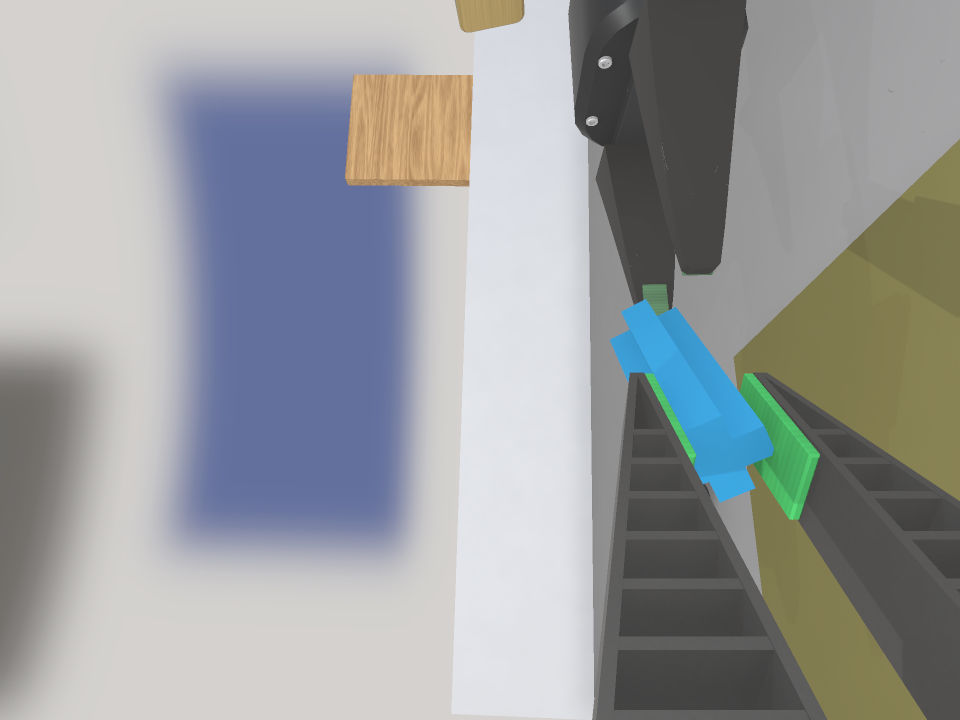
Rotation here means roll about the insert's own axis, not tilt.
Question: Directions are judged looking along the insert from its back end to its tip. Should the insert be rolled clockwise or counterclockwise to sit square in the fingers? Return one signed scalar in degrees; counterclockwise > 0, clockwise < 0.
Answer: -30
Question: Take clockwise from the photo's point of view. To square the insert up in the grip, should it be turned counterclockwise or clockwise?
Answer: Clockwise
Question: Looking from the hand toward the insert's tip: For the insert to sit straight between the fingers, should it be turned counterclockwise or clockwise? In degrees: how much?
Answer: Clockwise, 30°
